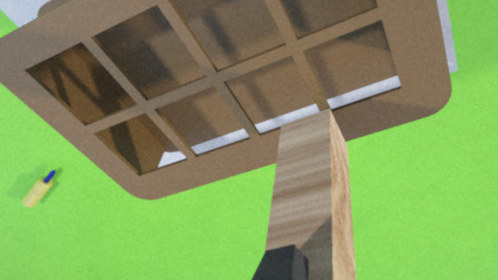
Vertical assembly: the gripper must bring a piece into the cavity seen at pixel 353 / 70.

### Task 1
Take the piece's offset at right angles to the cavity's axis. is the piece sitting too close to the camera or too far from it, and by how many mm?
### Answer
too far from the camera, 18 mm
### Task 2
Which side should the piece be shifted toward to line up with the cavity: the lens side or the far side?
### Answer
the lens side
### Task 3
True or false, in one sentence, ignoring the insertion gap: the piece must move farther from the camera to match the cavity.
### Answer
False, it must not move farther from the camera.
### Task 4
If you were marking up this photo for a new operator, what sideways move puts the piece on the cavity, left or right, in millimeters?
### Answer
Right, 14 mm
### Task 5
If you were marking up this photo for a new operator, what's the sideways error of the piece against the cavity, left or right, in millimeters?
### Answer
Left, 14 mm
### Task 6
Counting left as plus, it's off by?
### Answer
14 mm
